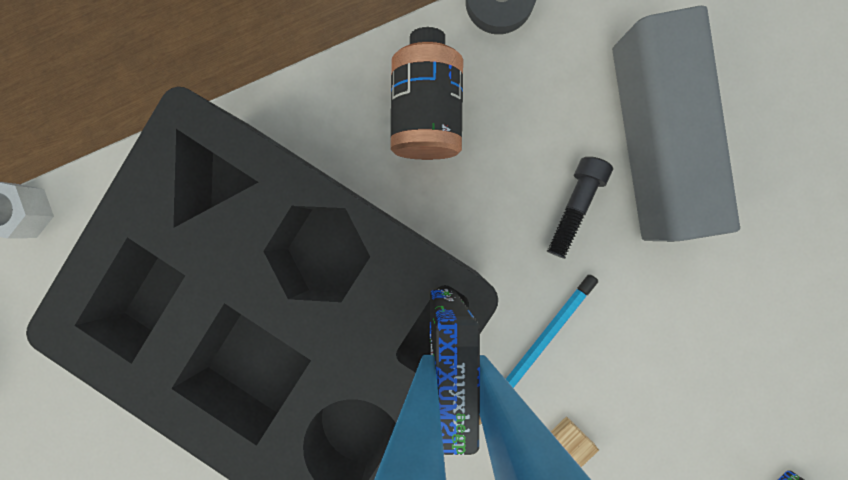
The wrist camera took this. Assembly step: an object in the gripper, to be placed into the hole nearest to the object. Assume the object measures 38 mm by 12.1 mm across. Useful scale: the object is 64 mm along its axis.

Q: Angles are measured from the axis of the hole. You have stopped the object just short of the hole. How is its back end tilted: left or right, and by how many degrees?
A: Right, 2.7°

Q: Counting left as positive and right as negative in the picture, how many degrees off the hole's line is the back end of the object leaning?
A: -2.7°

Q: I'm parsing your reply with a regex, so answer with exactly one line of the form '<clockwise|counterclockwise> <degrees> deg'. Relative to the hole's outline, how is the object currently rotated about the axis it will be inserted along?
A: counterclockwise 32.8 deg

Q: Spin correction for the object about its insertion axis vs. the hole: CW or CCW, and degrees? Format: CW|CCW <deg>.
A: CW 32.8

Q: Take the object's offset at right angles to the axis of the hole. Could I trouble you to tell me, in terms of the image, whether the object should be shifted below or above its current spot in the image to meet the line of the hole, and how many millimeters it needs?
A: Below, 0.9 mm

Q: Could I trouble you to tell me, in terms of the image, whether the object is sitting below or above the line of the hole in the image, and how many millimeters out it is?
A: Above, 0.9 mm

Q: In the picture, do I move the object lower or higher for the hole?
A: Move it lower in the picture.

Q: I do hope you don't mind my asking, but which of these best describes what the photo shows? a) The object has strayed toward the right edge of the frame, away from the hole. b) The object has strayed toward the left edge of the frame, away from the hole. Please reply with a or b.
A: a

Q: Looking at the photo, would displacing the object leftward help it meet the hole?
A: Yes
